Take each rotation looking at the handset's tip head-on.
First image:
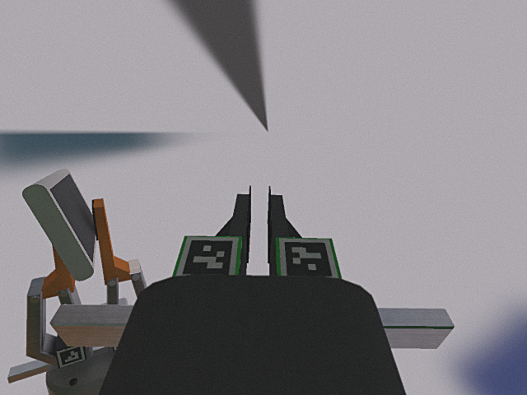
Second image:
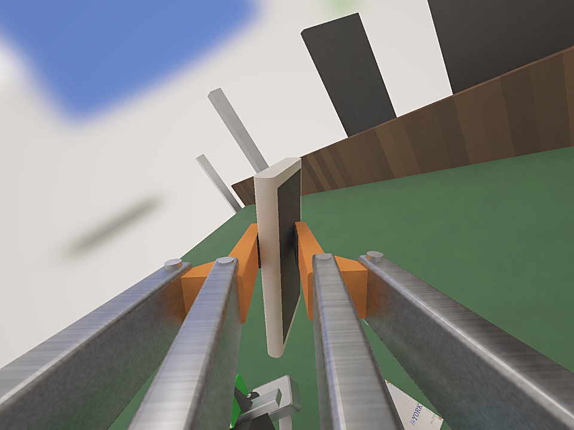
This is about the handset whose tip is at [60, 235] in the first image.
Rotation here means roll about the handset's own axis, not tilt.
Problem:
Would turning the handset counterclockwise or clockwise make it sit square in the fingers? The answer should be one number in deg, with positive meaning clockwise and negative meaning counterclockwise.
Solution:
18

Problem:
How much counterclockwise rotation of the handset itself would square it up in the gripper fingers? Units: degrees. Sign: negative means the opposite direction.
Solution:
-18
